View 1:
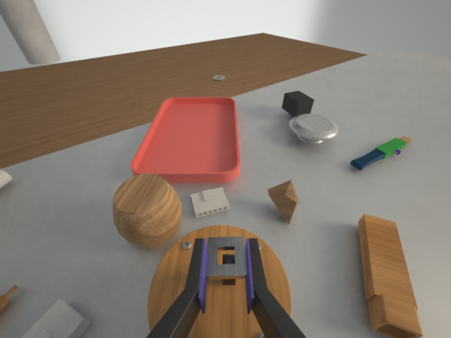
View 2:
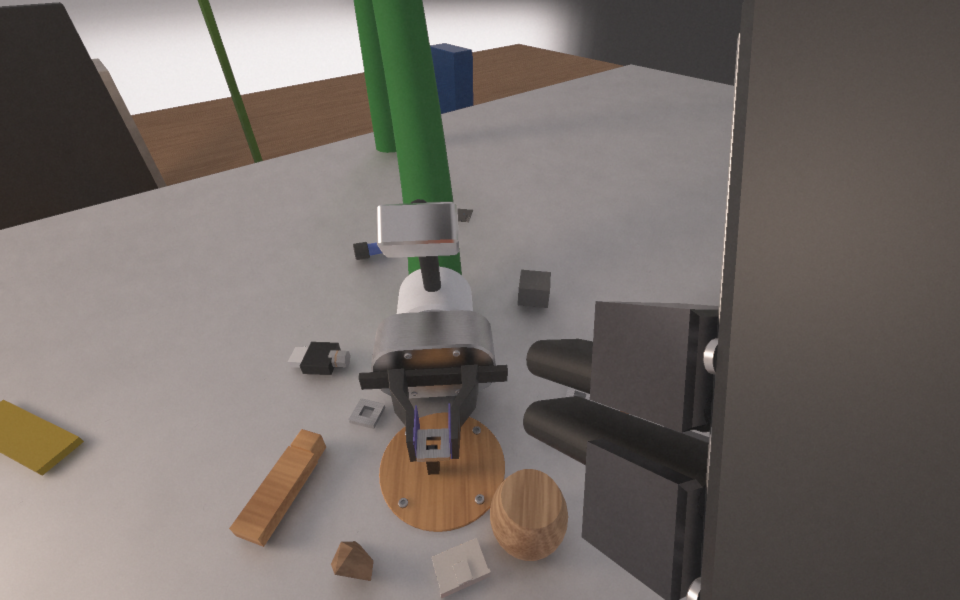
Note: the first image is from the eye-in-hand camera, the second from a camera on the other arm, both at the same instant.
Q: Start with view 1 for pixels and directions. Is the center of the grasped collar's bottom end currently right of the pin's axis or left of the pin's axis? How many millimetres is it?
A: 2 mm left

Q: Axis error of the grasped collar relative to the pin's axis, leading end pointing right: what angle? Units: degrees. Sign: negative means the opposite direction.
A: +3
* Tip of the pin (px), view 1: (229, 259)
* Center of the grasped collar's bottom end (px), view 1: (226, 258)
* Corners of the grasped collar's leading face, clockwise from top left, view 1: (208, 241), (244, 240), (246, 278), (205, 279)
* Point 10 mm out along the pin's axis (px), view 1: (229, 250)
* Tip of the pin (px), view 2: (431, 448)
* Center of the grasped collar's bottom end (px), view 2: (433, 446)
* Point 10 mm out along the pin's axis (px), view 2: (429, 439)
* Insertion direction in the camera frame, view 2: [0.00, 0.76, 0.65]
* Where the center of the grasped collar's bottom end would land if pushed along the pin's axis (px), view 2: (433, 448)
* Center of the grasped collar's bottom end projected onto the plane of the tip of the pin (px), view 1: (226, 259)
